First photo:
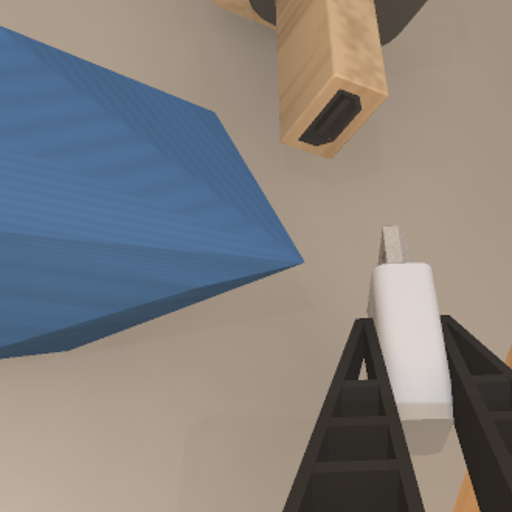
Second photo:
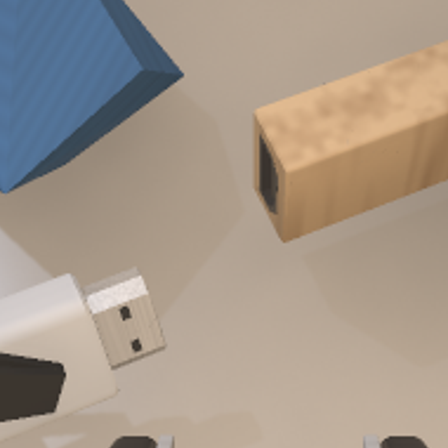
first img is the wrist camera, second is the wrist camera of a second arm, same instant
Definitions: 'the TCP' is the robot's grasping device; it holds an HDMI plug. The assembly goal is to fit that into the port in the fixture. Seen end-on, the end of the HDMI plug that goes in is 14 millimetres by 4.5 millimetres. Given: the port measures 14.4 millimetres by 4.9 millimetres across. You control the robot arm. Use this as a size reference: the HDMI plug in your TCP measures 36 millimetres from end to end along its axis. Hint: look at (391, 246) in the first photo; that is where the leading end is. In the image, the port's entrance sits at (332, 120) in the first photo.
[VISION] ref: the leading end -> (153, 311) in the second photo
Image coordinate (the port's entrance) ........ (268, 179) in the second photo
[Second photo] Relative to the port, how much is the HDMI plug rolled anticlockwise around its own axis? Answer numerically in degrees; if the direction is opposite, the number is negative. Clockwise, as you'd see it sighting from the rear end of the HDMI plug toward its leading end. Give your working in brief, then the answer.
Across its leading end, its midline runs from (141, 273) to (165, 347)
Matched to the port, that would run from (150, 290) to (157, 330)
So it's rolled about 30° anticlockwise
Final answer: +30
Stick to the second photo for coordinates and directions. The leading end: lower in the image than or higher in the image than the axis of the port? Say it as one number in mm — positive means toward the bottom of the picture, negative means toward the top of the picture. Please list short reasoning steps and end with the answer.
Leading end at (153, 311), port at (268, 179)
Gap along the axis ≈ 24.3 mm
Pushed straight in, it lands at (301, 253)
Its miss has a component of 80.9 px toward the bottom of the picture
Scale that way ≈ 6.47 px/mm
Offset = 80.9 / 6.47 = 12.5 mm
Final answer: +12.5
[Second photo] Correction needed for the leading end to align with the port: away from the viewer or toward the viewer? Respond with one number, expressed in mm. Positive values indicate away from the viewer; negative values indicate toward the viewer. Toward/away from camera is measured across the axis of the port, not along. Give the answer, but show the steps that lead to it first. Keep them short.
The second photo: leading end at (153, 311), port at (268, 179)
The first photo: leading end at (391, 246), port at (332, 120)
Let g be the gap along the axis, d the offset away from the second photo's camera, and s the offset downward in the second photo
s ≈ 12.5 mm
In the second photo it looks 22.8 mm out along the axis: 0.97 g + 0.23 d - 0.01 s = 22.8
In the first photo it looks 8.9 mm across the axis (right is positive): -0.89 d + 0.47 s = 8.9
Solving: g = 24.4 mm, d = -3.4 mm
Final answer: +3.4
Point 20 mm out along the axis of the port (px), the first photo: (340, 202)
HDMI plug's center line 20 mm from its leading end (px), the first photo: (405, 344)
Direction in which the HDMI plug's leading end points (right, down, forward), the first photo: [-0.03, -0.80, 0.60]
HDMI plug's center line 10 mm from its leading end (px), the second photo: (90, 336)
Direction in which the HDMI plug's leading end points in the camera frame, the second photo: [0.91, -0.36, 0.20]
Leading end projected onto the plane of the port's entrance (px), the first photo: (378, 147)
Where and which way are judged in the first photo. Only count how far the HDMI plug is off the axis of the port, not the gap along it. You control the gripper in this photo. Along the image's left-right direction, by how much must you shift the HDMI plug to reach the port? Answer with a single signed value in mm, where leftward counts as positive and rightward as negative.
+8.5 mm
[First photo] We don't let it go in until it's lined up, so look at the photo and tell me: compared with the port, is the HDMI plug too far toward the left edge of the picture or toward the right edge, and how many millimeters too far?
Toward the right edge, 8.5 mm
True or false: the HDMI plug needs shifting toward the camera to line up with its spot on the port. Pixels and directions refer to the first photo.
True
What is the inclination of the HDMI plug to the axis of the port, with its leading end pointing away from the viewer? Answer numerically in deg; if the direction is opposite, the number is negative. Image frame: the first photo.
0
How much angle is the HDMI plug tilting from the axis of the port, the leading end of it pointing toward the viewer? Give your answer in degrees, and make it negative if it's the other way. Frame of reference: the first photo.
0
